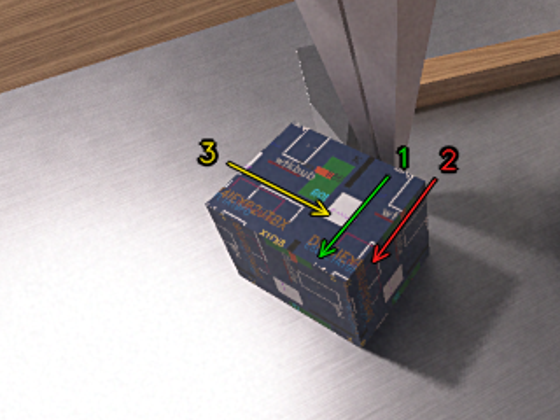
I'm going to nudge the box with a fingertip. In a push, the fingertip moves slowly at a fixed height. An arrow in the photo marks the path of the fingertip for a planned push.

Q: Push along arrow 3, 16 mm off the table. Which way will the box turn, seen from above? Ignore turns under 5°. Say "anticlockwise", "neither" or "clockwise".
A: clockwise
